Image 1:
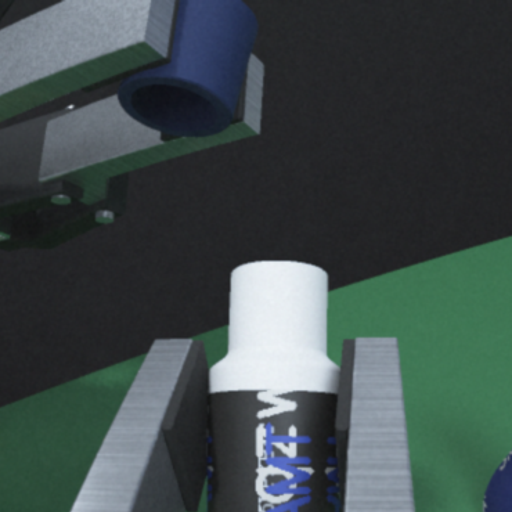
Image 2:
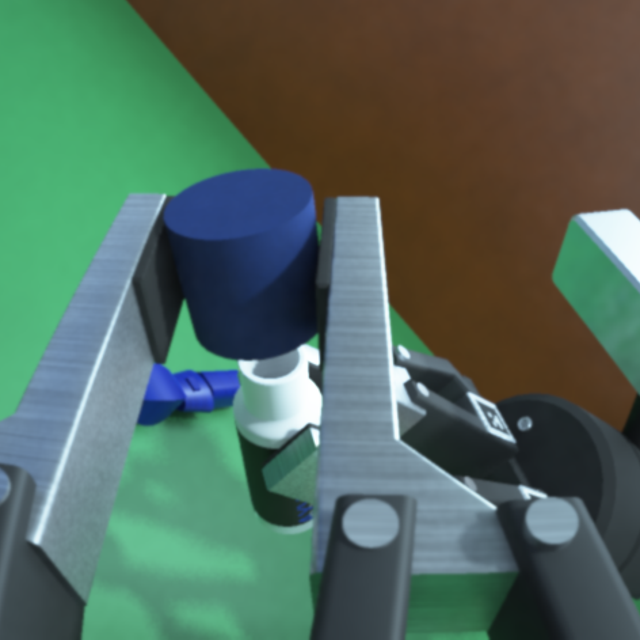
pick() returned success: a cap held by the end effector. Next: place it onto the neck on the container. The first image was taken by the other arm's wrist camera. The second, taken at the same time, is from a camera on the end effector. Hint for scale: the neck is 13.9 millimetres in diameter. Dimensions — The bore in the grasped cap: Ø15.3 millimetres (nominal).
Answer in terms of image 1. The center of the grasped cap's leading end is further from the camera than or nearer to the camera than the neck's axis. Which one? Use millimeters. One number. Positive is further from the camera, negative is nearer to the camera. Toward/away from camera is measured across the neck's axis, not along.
8.8
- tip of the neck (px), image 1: (279, 274)
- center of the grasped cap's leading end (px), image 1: (173, 109)
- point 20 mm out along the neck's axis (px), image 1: (285, 149)
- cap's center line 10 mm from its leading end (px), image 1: (189, 61)
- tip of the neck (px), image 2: (271, 357)
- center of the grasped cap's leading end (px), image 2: (260, 318)
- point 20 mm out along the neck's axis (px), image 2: (263, 282)
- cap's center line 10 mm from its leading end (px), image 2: (249, 260)
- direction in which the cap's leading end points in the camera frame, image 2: [0.09, 0.85, 0.52]
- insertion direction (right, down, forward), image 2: [-0.02, 0.79, 0.62]
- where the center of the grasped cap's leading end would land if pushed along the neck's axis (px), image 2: (275, 440)
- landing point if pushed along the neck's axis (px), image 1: (156, 284)
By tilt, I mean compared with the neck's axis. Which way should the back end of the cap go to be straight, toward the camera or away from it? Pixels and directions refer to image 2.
Toward the camera, by 8°.
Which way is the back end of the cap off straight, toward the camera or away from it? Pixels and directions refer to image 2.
Away from the camera, by 8°.
